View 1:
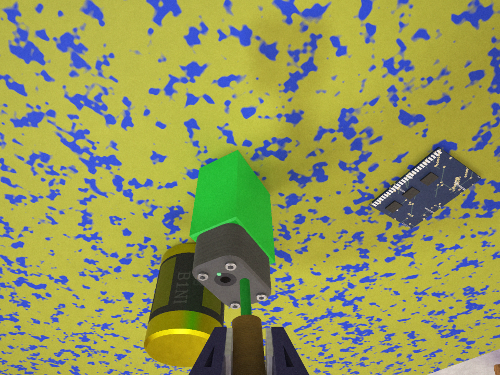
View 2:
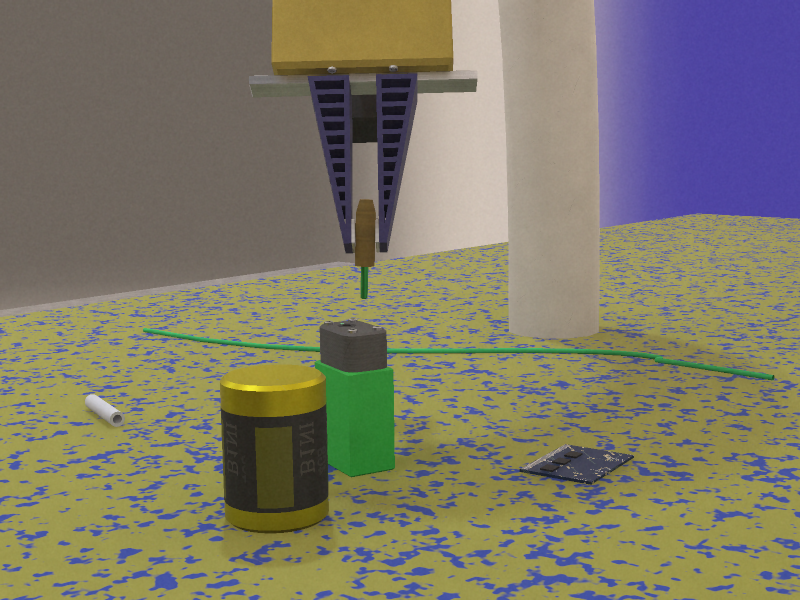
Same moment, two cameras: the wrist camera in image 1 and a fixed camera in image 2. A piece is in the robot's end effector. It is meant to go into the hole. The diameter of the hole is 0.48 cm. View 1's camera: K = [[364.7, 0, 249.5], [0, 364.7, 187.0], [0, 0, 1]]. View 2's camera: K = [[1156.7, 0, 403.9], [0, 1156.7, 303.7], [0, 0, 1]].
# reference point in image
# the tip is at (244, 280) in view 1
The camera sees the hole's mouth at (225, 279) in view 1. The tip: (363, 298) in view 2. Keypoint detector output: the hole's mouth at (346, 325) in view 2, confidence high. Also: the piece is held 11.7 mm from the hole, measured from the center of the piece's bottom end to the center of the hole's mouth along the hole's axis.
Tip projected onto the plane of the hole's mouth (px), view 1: (244, 256)
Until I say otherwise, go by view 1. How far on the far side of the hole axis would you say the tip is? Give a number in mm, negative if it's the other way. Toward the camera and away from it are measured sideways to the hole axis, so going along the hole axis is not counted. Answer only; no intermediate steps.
-16.7
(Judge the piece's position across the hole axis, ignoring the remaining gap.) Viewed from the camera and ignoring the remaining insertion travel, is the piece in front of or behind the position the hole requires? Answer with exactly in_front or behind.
in_front
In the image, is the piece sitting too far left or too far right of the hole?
Right
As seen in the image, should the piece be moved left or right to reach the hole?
Left
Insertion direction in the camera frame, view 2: [0.01, 0.99, 0.16]
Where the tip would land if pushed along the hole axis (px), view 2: (364, 319)
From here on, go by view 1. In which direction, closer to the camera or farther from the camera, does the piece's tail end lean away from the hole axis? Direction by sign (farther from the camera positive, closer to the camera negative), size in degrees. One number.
0
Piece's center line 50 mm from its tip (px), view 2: (366, 206)
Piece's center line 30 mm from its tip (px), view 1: (248, 355)
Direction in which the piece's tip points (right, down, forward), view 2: [-0.03, 0.99, 0.16]
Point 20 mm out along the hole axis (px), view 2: (346, 288)
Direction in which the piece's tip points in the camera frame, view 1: [-0.05, -0.65, 0.75]
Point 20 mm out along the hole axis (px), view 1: (223, 320)
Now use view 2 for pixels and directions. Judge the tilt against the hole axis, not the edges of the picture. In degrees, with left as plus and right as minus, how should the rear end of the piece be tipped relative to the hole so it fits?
+2°
